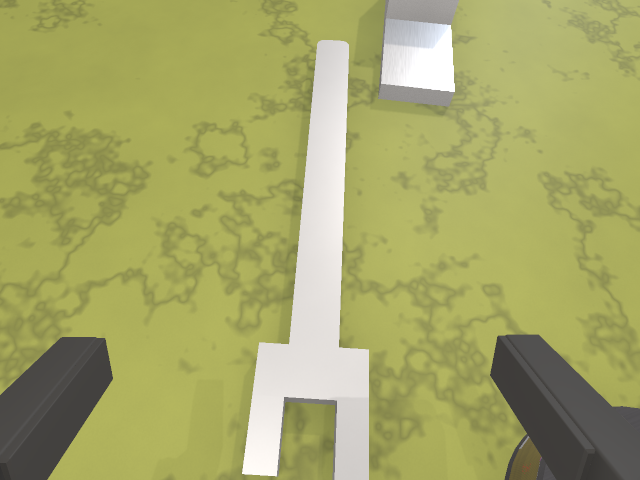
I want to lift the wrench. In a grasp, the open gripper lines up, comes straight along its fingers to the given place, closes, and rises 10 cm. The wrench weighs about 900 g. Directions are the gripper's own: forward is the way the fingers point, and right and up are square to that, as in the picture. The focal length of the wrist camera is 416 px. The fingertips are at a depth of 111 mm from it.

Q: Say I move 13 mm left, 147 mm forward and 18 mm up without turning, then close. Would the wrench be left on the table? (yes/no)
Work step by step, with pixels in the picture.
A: Open fingertips: [193, 175] and [369, 176]
Their height above the table: 23 mm
Way in: clear.
Between the pads: nothing. They close 5 mm to the side of it.
Answer: yes

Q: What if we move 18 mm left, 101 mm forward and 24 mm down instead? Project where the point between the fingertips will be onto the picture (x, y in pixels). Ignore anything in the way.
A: [268, 275]

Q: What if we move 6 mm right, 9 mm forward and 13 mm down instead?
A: [325, 375]

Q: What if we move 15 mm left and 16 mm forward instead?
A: [256, 325]

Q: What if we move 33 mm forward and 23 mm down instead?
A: [304, 354]

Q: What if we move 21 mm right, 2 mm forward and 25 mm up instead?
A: [388, 266]

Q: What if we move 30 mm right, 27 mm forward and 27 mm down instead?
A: [389, 371]

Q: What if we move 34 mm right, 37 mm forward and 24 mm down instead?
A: [394, 349]
